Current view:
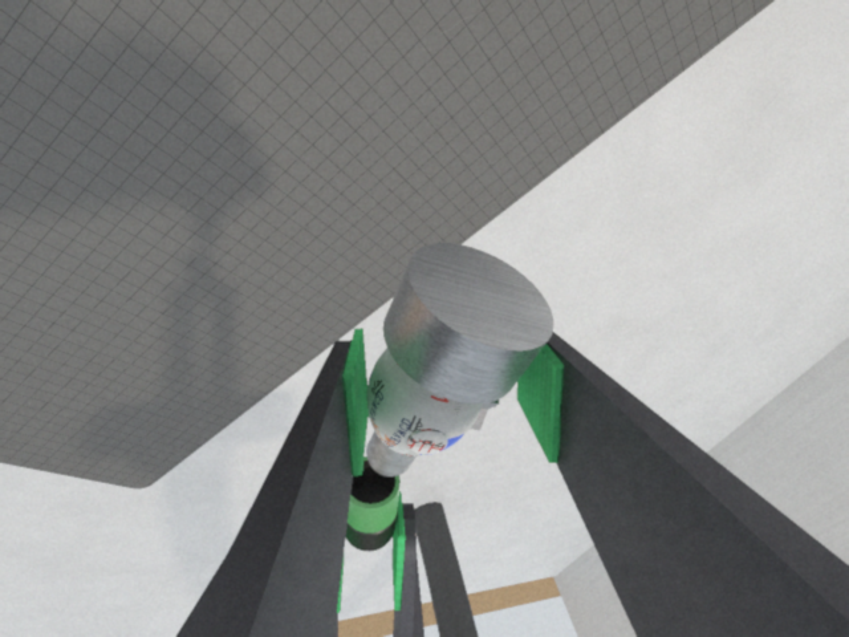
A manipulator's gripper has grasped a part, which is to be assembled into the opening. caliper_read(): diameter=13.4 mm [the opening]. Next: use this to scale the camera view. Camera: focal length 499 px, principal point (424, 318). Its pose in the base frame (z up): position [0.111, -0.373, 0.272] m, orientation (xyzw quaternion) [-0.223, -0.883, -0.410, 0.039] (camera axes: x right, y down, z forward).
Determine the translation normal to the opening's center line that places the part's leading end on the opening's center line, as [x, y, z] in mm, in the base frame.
[3.7, -2.1, 1.5]

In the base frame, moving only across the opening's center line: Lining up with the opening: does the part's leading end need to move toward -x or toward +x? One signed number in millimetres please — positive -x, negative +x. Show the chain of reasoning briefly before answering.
Move to the right ≈ -3.8 mm, along [-0.86, 0.45, 0.24]
Move further from the camera ≈ -2.5 mm, along [-0.18, 0.18, -0.97]
x: -3.8 × -0.86 + -2.5 × -0.18 = 3.7 mm
Answer: -3.7

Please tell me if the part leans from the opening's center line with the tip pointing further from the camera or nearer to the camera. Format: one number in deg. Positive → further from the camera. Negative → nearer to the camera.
-1

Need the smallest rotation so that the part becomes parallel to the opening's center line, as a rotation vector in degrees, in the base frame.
[2, -3, 15]

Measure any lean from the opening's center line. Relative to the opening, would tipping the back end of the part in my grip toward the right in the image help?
No

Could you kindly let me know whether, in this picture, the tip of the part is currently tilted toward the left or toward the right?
The tip is tilted toward the left.

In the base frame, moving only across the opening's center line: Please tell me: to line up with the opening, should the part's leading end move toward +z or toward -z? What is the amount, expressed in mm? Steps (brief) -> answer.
Move to the right ≈ -3.8 mm, along [-0.86, 0.45, 0.24]
Move further from the camera ≈ -2.5 mm, along [-0.18, 0.18, -0.97]
z: -3.8 × 0.24 + -2.5 × -0.97 = 1.5 mm
Answer: 1.5 mm +z

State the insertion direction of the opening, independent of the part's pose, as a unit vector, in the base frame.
[0.48, 0.88, 0.07]

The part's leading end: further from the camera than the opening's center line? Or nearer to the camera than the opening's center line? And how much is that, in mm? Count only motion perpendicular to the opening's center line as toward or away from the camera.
2.5 mm further

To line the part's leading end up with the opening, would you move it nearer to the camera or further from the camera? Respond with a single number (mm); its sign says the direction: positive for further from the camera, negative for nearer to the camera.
-2.5

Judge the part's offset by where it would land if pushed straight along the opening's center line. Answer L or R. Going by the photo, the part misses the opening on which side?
R

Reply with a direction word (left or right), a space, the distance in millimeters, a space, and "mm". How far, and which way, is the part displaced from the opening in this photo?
right 3.8 mm

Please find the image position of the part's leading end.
(386, 458)

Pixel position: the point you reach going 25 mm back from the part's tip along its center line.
(419, 401)

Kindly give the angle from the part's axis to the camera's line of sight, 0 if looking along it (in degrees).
37

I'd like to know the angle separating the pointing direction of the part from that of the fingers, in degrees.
68

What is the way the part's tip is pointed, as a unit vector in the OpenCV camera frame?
[-0.36, 0.71, 0.61]

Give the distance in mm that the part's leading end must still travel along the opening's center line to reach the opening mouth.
7.5 mm

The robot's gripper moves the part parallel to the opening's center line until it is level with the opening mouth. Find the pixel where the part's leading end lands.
(385, 473)

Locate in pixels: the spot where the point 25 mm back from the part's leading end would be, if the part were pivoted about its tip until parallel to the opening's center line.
(391, 398)
